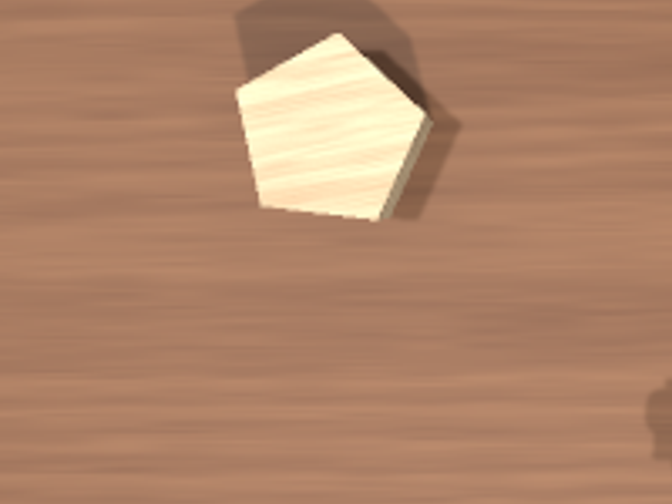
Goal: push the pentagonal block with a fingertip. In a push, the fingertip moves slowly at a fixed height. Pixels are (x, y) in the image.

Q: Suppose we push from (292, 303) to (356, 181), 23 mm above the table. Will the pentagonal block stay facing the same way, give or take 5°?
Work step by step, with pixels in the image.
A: In the image, it goes mostly up.
The center of mass is at (337, 136).
The push's line passes right of the center of mass.
Pushing up, right of the center of mass, turns it counterclockwise.
Answer: No
